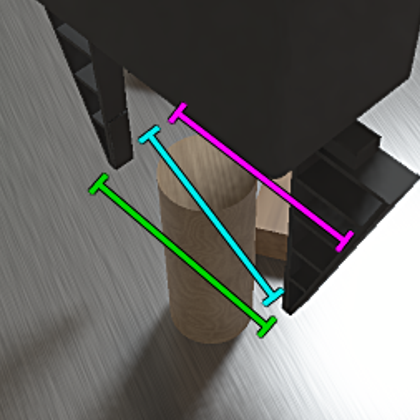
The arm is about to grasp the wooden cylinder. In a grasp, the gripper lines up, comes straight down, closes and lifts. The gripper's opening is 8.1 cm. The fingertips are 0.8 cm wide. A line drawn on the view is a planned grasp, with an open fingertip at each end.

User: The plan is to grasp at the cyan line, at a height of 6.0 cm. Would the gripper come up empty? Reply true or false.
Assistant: false
